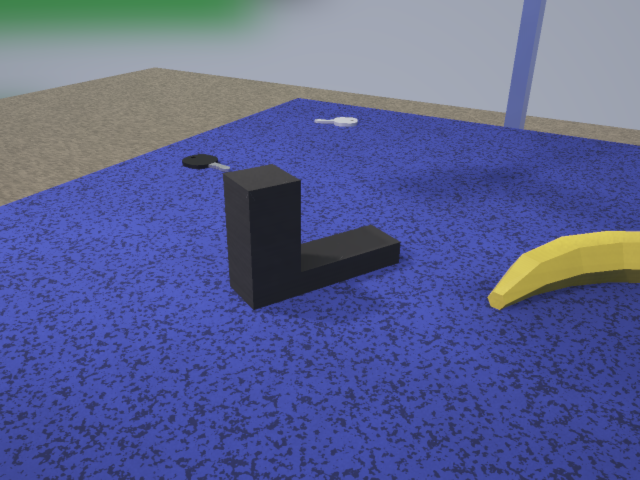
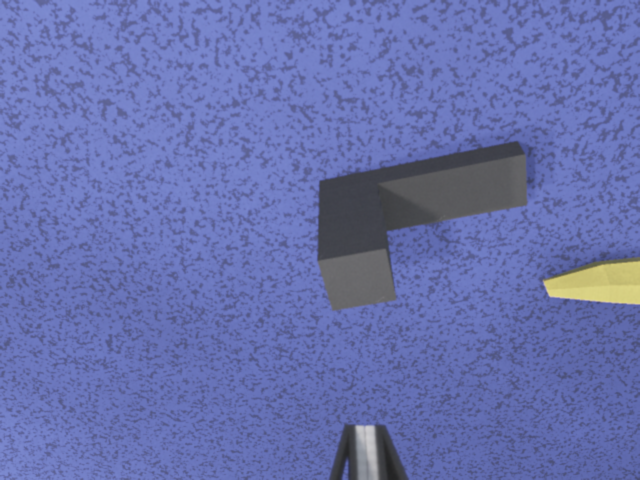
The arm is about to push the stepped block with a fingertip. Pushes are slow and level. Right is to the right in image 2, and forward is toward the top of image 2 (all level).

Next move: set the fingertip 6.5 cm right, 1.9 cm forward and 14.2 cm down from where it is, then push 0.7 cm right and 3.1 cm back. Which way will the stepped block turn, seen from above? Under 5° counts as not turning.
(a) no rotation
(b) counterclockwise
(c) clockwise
c
